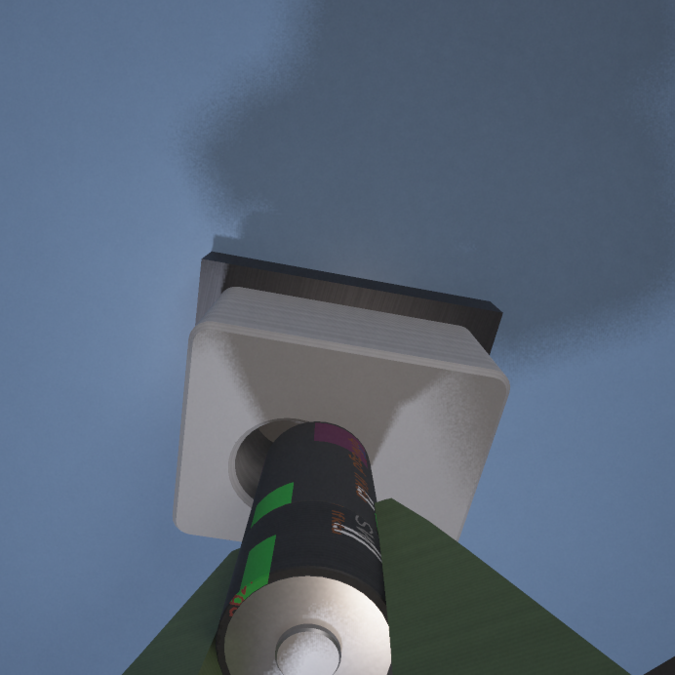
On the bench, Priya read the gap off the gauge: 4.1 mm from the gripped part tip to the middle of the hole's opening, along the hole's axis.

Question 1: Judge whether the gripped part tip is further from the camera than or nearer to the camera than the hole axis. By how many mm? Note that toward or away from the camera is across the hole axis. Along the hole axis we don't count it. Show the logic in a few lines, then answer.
Tip at (317, 471), hole at (288, 471)
Gap along the axis ≈ 4.1 mm
Pushed straight in, it lands at (317, 460)
Its miss has a component of 12.6 px nearer to the camera
Scale that way ≈ 3.35 px/mm
Offset = 12.6 / 3.35 = 3.8 mm
Answer: nearer, 3.8 mm
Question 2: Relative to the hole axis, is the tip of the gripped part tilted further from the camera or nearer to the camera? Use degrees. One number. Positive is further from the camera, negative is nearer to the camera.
8
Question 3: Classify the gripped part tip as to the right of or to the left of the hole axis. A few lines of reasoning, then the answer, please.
Tip at (317, 471), hole at (288, 471)
Gap along the axis ≈ 4.1 mm
Pushed straight in, it lands at (317, 460)
Its miss has a component of 28.1 px to the right
Scale that way ≈ 3.96 px/mm
Offset = 28.1 / 3.96 = 7.1 mm
Answer: right
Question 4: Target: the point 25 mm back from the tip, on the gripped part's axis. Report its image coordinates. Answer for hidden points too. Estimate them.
(314, 536)
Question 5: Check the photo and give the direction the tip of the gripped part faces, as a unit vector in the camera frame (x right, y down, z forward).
[0.00, -0.19, 0.98]
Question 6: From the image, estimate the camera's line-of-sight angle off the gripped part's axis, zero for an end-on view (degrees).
28°
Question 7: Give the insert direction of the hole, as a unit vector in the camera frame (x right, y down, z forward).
[0.00, -0.33, 0.94]
